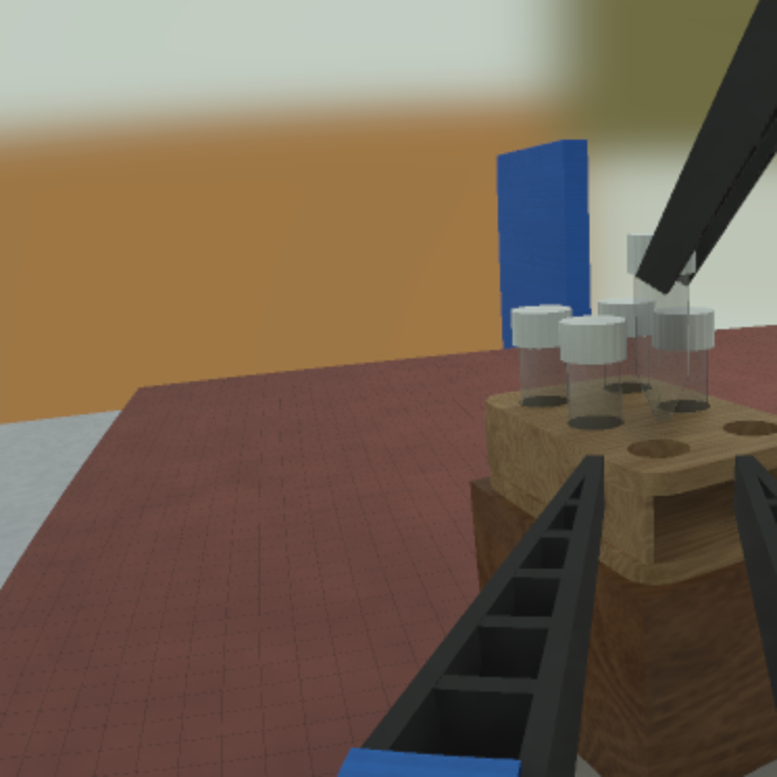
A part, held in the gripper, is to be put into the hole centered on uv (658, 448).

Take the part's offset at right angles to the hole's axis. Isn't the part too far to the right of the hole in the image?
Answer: Yes
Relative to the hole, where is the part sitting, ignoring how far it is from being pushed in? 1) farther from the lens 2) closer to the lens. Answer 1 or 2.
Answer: 1
